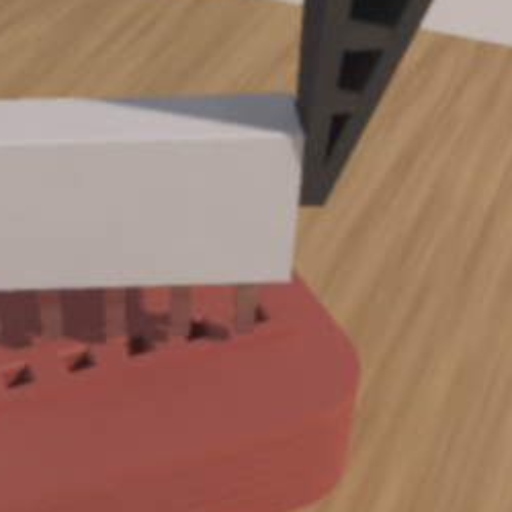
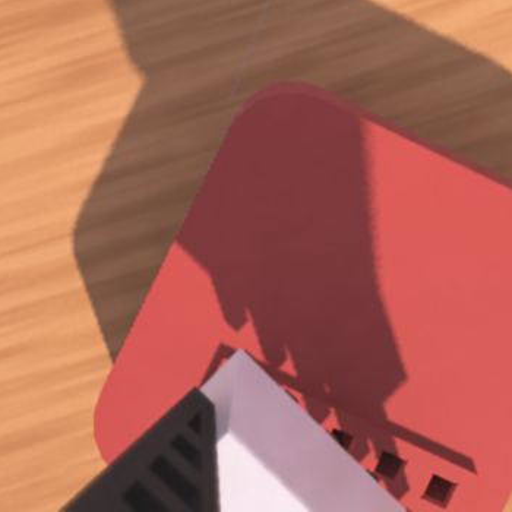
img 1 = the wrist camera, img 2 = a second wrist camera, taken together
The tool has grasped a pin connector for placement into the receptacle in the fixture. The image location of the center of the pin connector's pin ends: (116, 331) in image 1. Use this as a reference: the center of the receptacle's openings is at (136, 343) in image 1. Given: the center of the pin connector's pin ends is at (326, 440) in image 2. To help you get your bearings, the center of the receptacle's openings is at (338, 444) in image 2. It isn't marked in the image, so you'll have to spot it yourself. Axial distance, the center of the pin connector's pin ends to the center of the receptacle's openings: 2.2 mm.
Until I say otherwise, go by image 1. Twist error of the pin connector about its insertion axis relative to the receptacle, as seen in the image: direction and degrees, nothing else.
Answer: clockwise 19°
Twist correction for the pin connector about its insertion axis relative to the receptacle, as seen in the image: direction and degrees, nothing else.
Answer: counterclockwise 19°
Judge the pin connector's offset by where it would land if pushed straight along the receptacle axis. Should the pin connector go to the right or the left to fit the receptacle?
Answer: It should go to the right.
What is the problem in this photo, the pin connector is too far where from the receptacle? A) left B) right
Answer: A
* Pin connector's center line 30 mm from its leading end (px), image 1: (108, 125)
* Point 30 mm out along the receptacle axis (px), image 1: (134, 142)
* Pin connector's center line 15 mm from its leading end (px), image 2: (331, 504)
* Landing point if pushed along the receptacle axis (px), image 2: (325, 432)
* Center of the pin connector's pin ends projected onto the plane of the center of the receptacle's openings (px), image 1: (116, 344)
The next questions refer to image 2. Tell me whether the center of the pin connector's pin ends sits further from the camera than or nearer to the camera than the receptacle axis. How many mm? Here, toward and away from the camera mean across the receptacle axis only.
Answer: Nearer, 1.9 mm
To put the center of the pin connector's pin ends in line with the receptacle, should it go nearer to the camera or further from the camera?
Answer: Further
